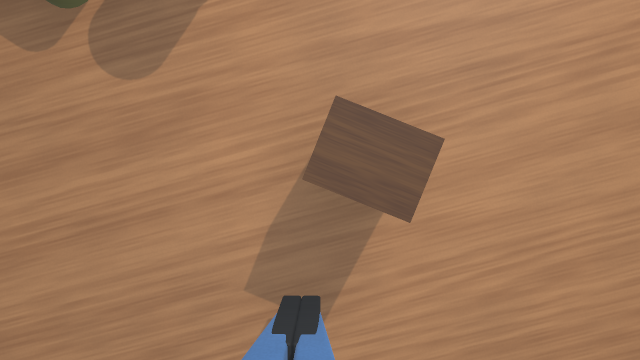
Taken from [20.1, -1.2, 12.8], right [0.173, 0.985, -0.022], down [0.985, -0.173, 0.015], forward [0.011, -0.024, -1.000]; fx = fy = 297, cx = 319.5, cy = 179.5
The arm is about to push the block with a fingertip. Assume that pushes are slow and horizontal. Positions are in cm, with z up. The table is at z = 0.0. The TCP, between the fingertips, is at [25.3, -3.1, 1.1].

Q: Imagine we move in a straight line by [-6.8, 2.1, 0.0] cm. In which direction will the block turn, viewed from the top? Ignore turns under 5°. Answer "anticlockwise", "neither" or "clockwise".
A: clockwise

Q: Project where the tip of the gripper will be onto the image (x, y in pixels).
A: [322, 133]

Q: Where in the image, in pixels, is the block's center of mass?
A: [364, 162]

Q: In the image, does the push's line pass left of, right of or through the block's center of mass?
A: Left of it
